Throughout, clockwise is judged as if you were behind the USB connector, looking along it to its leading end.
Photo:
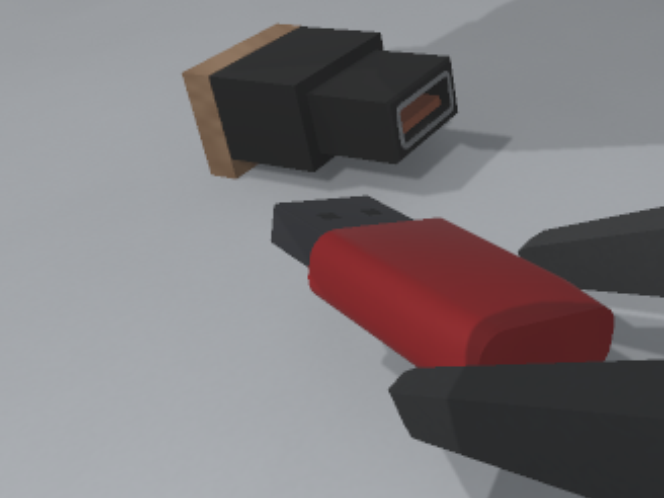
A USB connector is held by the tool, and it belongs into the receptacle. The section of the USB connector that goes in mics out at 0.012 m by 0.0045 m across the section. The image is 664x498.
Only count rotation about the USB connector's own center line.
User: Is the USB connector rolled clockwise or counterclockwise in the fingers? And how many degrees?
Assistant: clockwise, 21°

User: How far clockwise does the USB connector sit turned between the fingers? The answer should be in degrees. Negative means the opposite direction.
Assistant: 21
